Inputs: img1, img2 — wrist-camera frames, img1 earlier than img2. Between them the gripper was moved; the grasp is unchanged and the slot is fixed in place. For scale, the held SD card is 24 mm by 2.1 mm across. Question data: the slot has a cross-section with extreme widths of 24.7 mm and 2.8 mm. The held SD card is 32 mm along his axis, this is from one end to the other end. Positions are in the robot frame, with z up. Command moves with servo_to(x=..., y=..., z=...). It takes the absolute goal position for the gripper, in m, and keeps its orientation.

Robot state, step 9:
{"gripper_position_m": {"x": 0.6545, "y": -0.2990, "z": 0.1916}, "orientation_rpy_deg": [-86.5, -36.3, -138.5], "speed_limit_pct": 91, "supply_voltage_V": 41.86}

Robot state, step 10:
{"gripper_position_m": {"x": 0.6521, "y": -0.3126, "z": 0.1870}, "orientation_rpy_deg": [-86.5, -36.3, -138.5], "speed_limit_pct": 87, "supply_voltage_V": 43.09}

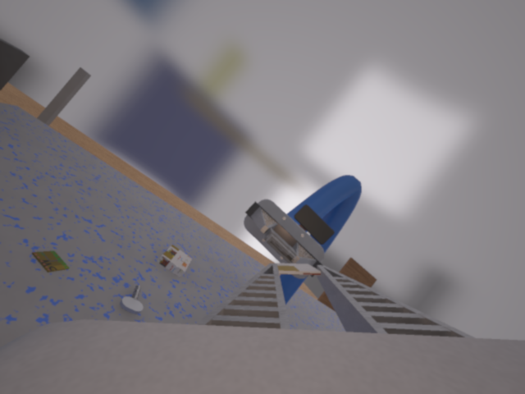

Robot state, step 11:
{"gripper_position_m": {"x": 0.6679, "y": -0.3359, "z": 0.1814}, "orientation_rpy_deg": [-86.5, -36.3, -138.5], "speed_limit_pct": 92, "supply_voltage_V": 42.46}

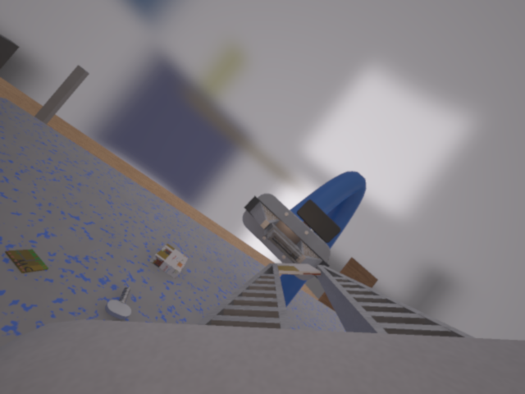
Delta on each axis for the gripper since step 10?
{"x": 0.0158, "y": -0.0233, "z": -0.0056}
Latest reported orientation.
[-86.5, -36.3, -138.5]
